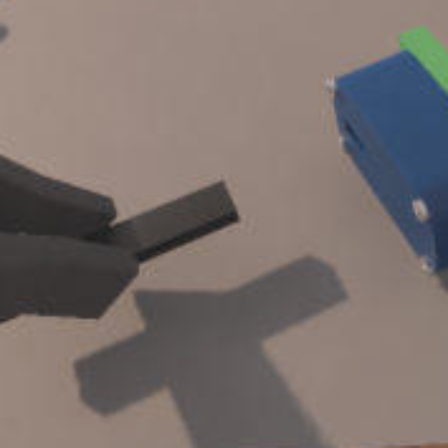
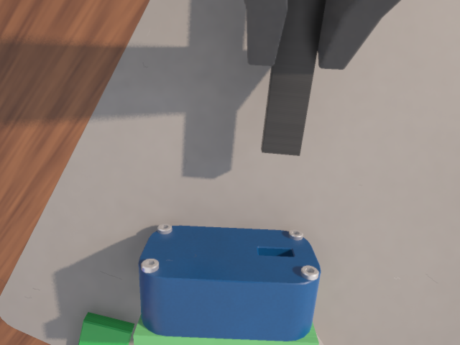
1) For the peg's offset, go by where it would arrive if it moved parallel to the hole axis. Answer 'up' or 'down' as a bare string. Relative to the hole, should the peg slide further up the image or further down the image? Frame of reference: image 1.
up
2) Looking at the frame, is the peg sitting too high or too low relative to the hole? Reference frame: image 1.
Too low
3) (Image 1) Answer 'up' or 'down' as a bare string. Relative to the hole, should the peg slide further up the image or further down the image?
up
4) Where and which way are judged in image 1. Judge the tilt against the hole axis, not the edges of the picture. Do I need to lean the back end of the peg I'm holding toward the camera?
Yes.
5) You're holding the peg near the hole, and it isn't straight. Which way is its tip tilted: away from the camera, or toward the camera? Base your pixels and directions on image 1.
toward
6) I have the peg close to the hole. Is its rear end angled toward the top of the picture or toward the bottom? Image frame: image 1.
Top
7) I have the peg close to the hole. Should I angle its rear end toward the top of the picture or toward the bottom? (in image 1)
Bottom
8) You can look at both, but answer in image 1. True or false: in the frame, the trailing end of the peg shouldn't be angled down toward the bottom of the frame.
False
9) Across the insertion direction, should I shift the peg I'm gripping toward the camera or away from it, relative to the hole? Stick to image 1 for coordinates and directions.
I should shift it away from the camera.
